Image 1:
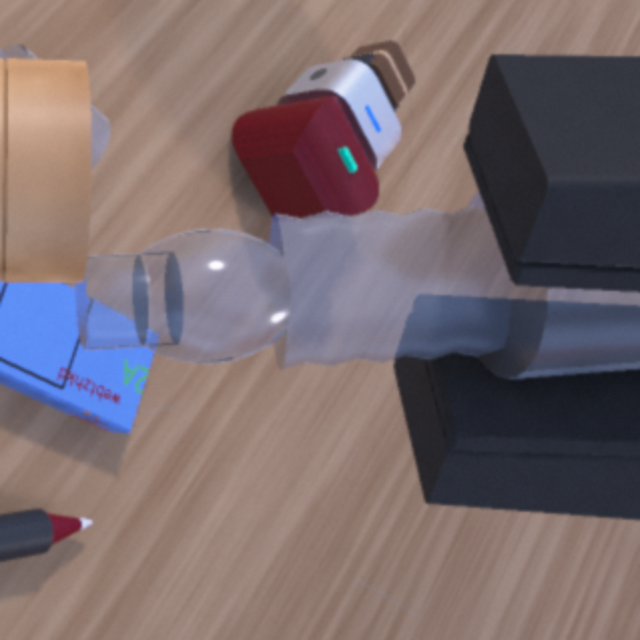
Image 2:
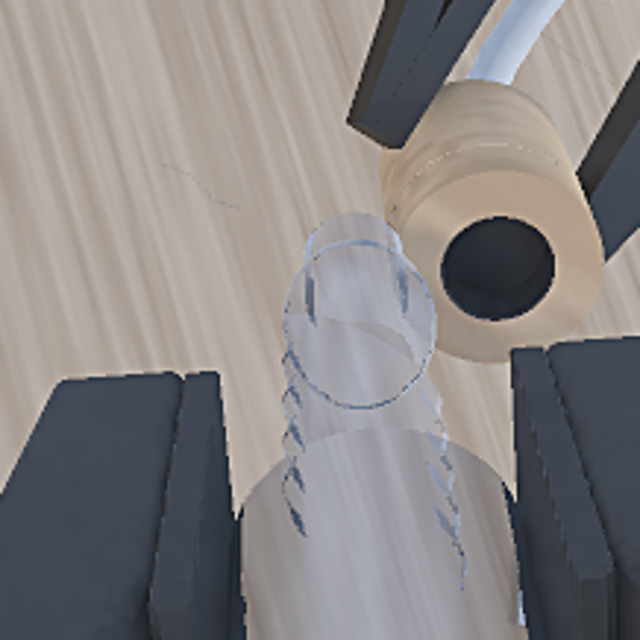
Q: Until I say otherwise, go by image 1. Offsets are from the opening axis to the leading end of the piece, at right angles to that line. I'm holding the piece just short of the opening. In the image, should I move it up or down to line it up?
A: up
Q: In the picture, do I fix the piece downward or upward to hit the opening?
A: Fix it upward in the picture.
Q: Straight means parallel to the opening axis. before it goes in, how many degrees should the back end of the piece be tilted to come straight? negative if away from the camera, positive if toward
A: +3.2°
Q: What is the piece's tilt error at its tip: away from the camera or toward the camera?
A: The tip is off by 3.2° toward the camera.
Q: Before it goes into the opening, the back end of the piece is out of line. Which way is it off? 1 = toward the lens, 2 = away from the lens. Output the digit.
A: 2
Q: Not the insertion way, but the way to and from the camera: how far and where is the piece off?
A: 5.7 mm too far from the camera
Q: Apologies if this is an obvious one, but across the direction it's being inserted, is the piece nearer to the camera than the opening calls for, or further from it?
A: further
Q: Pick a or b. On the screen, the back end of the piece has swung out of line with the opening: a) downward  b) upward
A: b
